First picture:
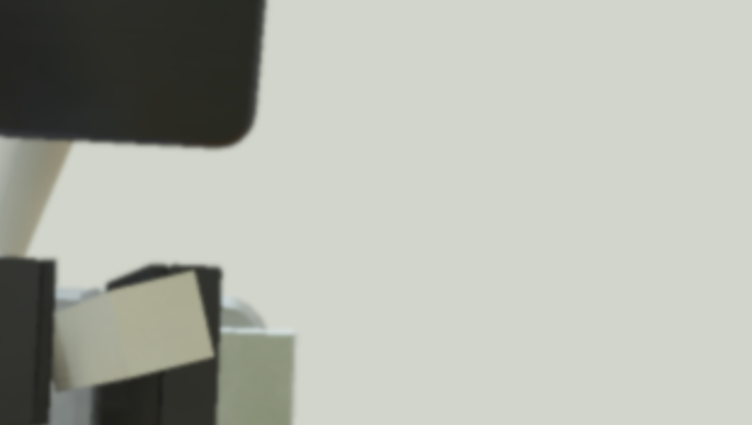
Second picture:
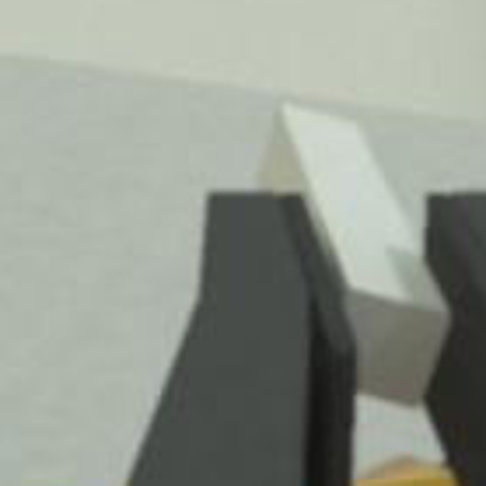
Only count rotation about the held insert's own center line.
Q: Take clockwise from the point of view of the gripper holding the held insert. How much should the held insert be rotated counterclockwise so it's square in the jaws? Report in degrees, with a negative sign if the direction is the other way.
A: 16
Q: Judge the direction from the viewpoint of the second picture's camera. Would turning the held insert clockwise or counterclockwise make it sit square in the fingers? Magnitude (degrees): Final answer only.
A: counterclockwise, 16°
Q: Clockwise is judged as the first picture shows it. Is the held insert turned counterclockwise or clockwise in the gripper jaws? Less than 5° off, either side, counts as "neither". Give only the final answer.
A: counterclockwise
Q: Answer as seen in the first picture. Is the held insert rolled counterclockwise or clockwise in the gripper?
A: counterclockwise
